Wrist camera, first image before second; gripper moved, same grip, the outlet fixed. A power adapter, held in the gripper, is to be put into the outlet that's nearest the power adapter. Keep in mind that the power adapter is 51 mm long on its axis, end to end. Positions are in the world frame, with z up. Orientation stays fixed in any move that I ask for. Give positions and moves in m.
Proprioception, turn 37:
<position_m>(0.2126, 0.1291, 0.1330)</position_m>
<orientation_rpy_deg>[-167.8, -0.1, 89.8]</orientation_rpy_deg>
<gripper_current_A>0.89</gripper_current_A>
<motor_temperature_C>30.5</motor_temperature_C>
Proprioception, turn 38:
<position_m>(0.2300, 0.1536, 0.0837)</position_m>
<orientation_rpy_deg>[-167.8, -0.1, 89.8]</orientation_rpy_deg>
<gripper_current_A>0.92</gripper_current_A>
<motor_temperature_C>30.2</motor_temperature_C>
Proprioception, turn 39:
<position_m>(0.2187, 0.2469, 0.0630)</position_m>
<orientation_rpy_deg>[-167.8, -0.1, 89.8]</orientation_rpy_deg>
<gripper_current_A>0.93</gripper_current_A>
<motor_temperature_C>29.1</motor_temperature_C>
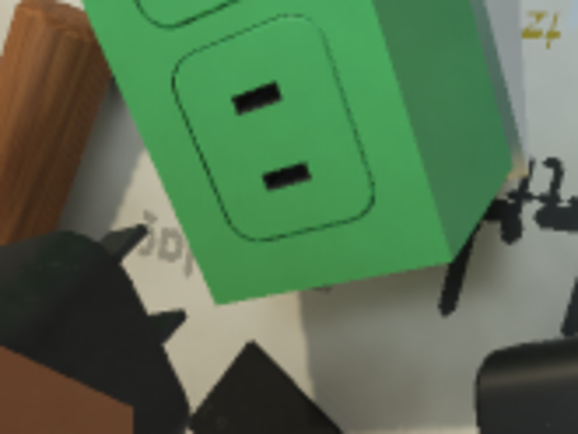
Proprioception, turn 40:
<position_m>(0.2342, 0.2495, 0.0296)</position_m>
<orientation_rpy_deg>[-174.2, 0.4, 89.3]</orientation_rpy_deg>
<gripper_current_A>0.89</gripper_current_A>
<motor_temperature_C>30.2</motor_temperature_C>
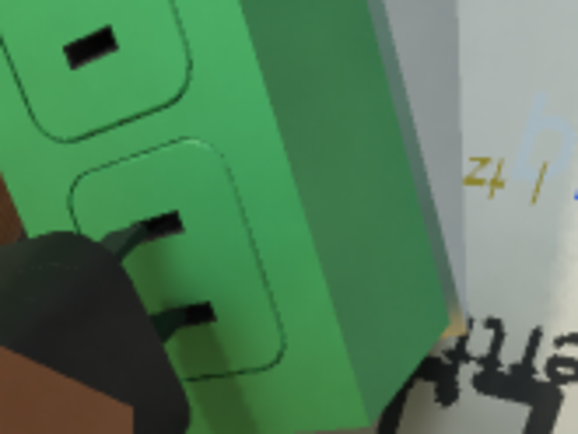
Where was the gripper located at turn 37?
(0.2126, 0.1291, 0.1330)

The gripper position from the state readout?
(0.2342, 0.2495, 0.0296)
